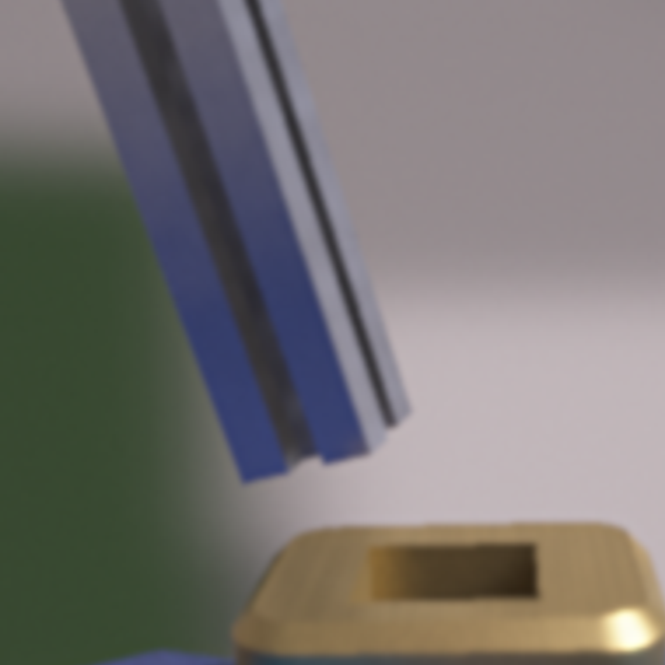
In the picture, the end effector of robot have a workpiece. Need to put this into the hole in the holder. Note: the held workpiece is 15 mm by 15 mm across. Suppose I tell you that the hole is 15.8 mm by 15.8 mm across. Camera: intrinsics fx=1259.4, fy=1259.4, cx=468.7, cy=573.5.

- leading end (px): (330, 447)
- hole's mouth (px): (448, 570)
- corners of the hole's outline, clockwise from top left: (368, 545), (536, 542), (540, 599), (347, 603)
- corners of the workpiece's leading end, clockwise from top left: (242, 484), (293, 439), (412, 411), (372, 455)
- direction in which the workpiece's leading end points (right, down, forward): [0.29, 0.90, 0.34]
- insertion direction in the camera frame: [0.03, 0.95, 0.32]
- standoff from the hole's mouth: 0.0050 m
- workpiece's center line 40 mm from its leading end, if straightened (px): (303, 46)
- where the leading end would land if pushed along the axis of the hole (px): (333, 492)
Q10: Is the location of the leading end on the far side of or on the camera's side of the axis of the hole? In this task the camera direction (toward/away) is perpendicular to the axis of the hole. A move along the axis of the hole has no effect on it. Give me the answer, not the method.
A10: far side
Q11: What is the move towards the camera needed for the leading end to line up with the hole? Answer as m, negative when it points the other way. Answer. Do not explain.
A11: +0.0291
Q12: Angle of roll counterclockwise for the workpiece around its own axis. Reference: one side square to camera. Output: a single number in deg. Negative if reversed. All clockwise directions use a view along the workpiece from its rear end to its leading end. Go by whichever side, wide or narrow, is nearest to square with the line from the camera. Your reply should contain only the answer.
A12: -24.5
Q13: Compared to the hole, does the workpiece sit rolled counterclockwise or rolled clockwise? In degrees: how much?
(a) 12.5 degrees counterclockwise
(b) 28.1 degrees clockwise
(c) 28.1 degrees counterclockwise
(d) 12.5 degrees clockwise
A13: d
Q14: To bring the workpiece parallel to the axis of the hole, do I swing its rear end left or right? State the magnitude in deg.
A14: right, 15.0 degrees
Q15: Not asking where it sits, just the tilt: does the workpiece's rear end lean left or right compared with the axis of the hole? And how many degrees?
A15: left, 15.0 degrees
